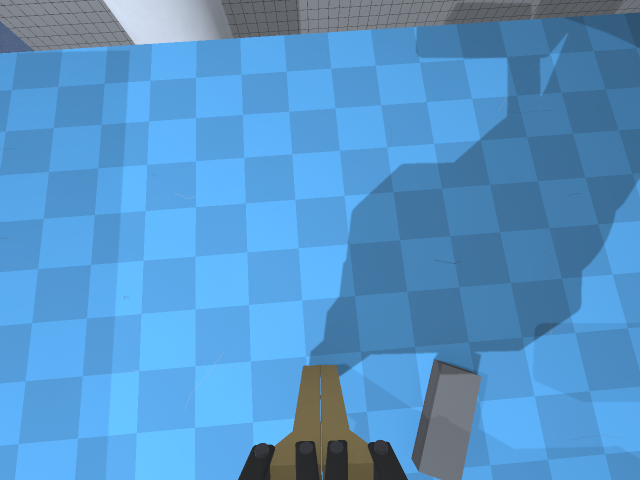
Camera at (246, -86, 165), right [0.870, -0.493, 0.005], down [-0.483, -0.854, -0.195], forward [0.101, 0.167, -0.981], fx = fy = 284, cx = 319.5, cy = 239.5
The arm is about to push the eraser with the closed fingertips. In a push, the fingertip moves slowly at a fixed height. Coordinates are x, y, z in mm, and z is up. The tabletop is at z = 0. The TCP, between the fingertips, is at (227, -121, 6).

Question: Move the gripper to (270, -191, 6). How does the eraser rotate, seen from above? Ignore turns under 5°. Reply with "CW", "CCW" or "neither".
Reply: CCW

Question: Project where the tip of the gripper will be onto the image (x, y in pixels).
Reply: (464, 461)

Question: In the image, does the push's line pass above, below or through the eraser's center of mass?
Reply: Below it
